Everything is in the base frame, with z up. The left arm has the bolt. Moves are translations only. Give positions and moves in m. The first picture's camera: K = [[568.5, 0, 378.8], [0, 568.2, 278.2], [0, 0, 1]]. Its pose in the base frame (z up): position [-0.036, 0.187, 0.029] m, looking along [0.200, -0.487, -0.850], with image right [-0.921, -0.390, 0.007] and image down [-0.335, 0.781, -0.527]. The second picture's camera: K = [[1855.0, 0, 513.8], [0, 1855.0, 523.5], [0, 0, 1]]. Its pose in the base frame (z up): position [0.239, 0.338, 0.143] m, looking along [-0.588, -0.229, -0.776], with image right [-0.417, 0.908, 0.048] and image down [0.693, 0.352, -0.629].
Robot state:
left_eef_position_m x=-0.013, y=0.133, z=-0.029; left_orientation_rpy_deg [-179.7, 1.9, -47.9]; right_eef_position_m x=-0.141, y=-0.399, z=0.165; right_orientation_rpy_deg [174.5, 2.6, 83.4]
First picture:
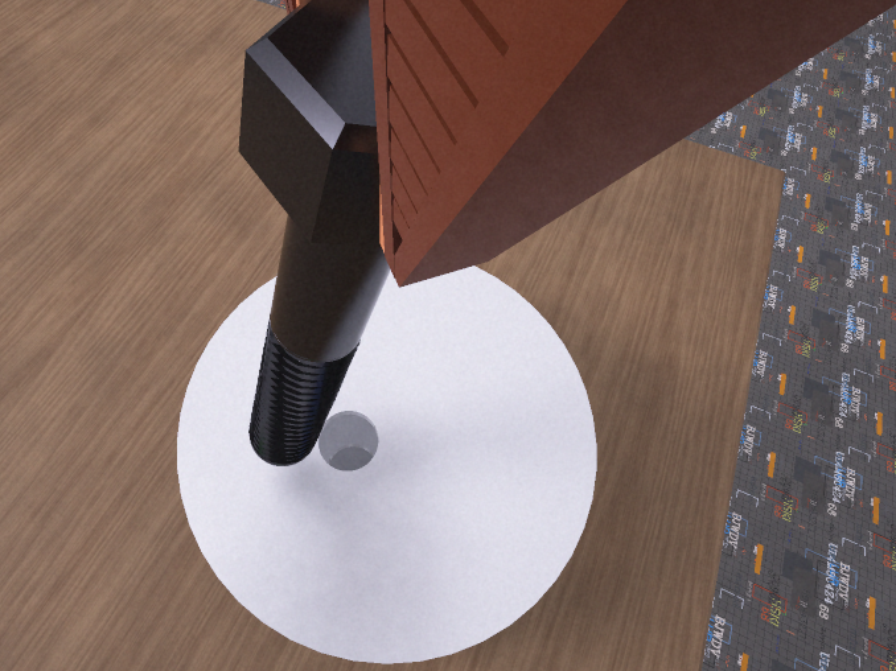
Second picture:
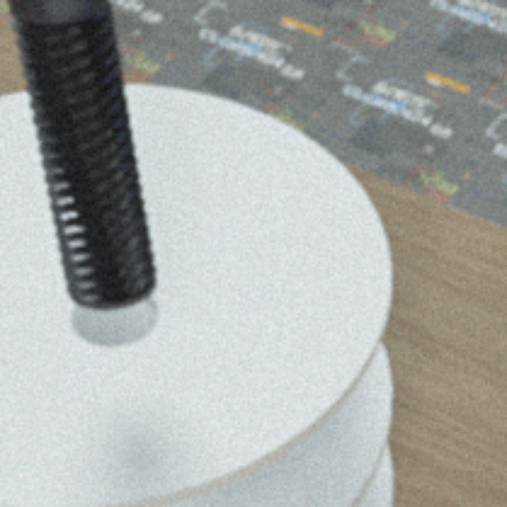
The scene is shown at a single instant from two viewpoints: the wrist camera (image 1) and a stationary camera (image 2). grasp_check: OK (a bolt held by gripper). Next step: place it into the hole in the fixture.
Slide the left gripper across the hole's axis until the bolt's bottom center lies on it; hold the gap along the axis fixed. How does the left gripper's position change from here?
x=-0.014, y=-0.012, z=0.000

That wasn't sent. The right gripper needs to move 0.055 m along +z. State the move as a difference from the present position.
x=0.000, y=0.000, z=0.055
